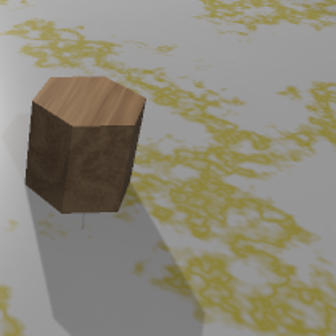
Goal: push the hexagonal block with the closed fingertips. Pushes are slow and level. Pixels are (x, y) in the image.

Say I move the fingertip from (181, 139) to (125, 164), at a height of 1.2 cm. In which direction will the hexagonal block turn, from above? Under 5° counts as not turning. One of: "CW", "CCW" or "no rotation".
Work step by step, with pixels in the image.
In the image, it goes mostly left.
The center of mass is at (83, 142). Projected to the push's height, it's at (81, 155).
The push's line passes below the center of mass.
Pushing left, below the center of mass, turns it clockwise.
Answer: CW
